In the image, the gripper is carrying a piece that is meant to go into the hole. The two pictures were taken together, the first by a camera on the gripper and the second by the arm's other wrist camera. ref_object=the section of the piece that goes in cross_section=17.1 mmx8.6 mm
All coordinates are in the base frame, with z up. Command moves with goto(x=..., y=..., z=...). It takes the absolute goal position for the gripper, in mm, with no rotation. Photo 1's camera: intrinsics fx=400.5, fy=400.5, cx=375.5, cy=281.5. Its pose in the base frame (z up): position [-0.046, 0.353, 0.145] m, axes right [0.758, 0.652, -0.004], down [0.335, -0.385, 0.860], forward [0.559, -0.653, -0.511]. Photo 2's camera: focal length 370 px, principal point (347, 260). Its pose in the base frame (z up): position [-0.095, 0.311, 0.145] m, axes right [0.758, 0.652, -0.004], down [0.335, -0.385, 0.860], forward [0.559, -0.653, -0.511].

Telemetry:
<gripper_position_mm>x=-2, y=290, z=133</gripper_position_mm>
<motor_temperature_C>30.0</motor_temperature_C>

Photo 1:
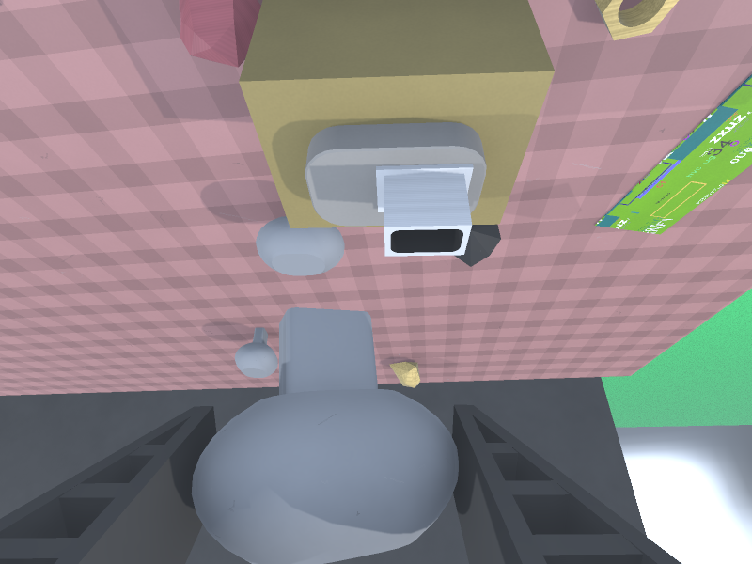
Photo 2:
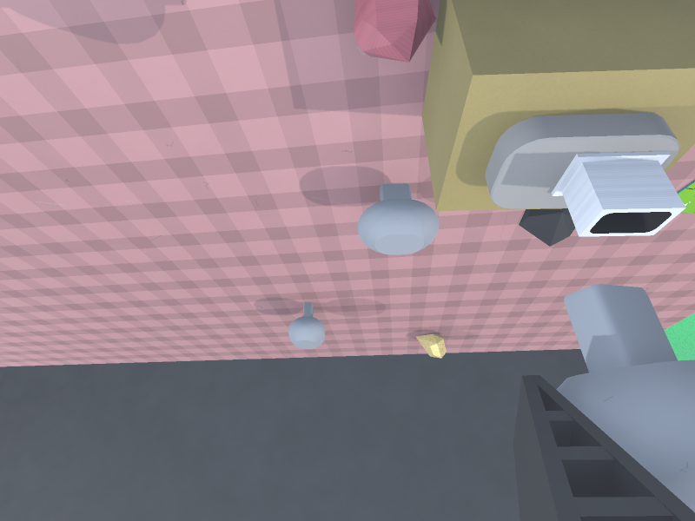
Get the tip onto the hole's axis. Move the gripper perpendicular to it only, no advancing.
goto(x=22, y=297, z=133)
